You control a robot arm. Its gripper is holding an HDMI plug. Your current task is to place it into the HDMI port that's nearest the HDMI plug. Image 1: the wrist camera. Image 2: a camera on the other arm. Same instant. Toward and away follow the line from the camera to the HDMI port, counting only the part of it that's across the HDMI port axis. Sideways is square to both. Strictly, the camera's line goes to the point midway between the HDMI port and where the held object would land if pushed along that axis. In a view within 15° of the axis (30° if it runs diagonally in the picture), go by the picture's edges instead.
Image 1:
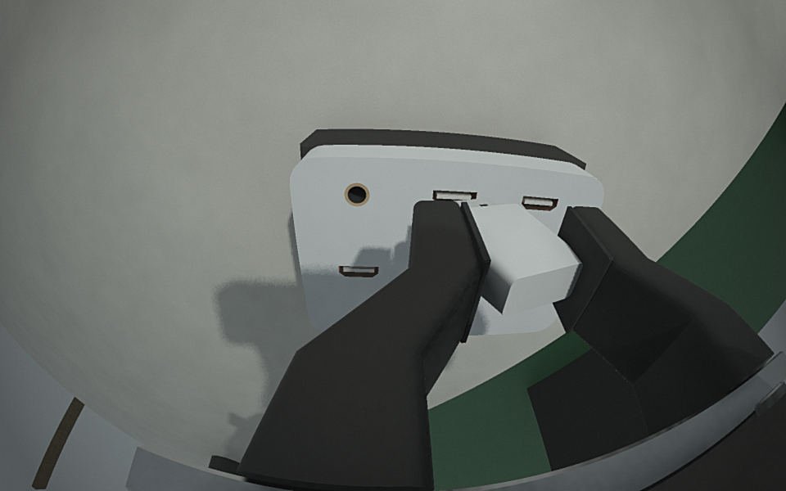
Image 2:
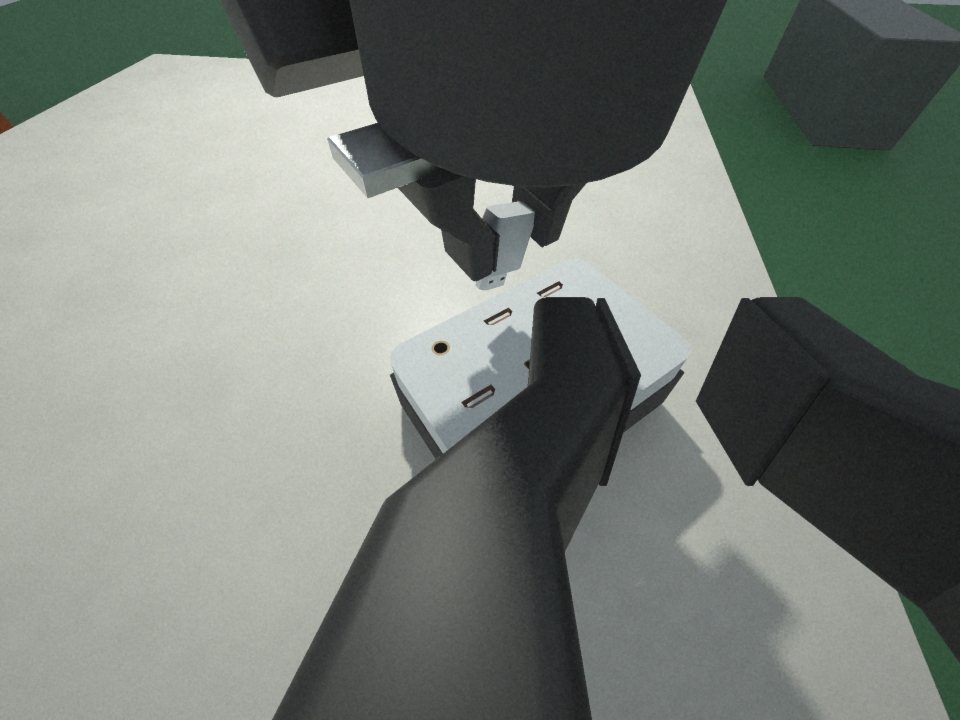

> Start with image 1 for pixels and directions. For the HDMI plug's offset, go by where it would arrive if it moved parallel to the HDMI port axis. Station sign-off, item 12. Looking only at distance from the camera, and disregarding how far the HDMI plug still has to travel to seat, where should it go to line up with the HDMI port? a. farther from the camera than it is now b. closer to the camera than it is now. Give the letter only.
a
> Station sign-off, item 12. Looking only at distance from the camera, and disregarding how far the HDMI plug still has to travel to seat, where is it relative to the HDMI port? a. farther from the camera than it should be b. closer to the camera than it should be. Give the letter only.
b
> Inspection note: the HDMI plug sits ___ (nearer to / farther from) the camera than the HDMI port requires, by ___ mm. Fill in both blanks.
Nearer to, 4.4 mm
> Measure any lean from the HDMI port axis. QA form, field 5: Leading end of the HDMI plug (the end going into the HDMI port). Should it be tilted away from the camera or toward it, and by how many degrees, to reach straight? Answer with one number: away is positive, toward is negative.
8°
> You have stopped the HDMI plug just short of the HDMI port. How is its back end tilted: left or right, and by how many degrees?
Right, 12°
